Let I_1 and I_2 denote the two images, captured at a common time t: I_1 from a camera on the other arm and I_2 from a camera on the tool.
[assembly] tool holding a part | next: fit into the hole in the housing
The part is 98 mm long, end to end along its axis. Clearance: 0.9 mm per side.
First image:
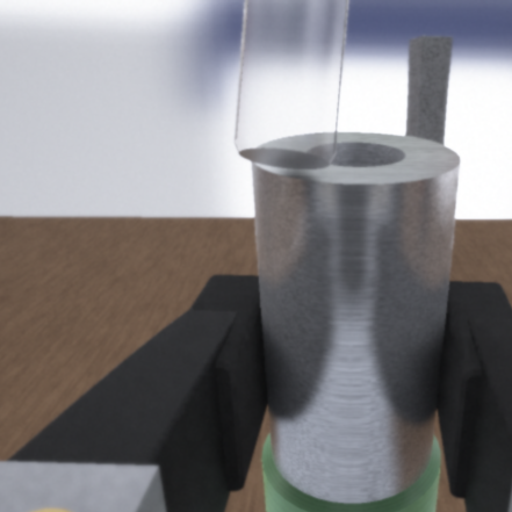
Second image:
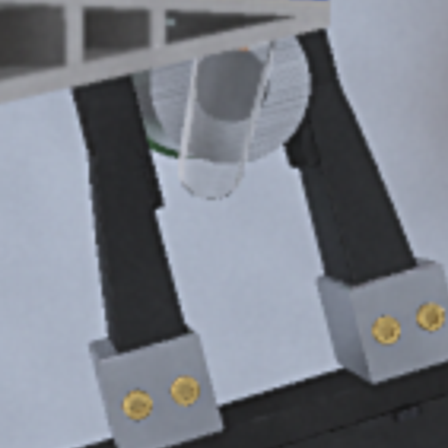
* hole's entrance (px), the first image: (356, 153)
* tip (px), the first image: (284, 159)
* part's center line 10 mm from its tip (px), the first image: (292, 58)
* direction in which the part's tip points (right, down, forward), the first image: [-0.09, 1.00, 0.04]
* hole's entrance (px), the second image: (231, 83)
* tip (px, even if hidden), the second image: (210, 171)
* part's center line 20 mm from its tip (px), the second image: (221, 115)
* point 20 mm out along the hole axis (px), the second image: (254, 83)
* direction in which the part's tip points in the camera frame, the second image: [-0.15, 0.44, 0.88]
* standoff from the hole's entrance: 2.2 mm
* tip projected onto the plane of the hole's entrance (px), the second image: (207, 170)
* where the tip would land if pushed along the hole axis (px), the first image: (285, 181)
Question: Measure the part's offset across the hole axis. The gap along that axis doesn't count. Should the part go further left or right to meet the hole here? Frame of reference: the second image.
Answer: right
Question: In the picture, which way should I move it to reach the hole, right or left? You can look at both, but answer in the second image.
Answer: right
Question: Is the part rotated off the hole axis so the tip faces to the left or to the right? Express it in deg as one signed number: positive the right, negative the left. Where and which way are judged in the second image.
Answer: +3.1
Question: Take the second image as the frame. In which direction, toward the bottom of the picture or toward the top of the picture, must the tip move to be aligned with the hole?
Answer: up
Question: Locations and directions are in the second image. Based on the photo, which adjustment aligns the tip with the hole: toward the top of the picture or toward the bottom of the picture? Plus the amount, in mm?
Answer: 13.5 mm up
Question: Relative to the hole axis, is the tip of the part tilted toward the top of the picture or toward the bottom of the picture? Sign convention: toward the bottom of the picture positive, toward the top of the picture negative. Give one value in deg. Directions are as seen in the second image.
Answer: +26.9
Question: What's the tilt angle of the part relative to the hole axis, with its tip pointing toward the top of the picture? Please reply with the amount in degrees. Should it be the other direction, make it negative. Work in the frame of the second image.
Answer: -26.9
